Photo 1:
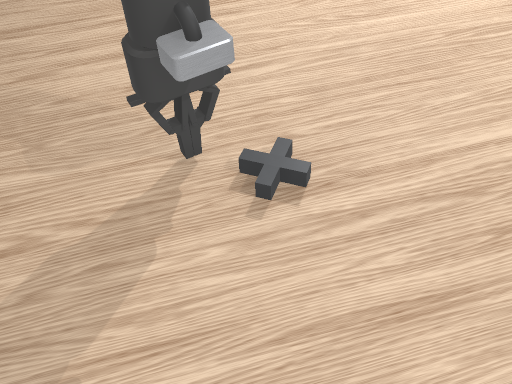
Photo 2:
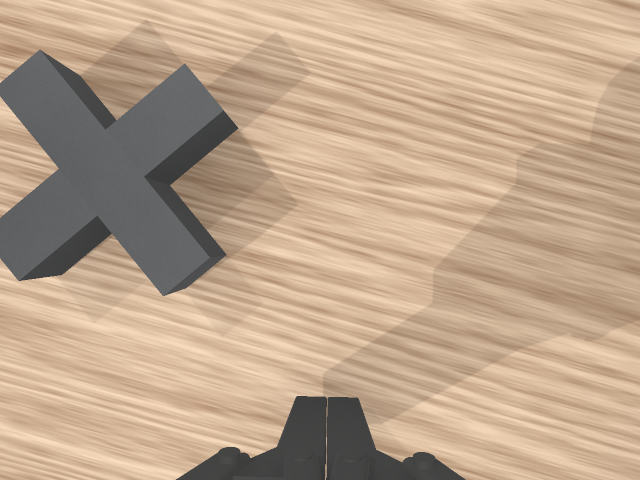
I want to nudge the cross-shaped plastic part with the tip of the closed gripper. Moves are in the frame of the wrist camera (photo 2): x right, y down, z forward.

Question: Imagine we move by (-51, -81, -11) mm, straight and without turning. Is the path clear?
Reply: No.
